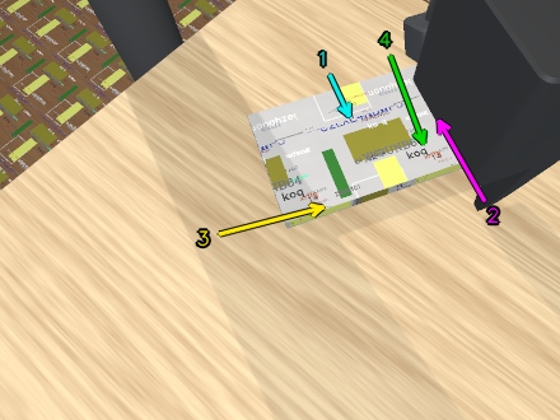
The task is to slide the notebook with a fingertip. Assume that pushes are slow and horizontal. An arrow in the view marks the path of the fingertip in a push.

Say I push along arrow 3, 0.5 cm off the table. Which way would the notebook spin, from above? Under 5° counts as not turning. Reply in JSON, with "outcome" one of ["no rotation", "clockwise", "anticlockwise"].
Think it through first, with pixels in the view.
The push goes from (220, 233) to (322, 207).
In the view, it goes mostly right.
The center of mass is at (357, 140).
The push's line passes below the center of mass.
Pushing right, below the center of mass, turns it counterclockwise.
Answer: {"outcome": "anticlockwise"}
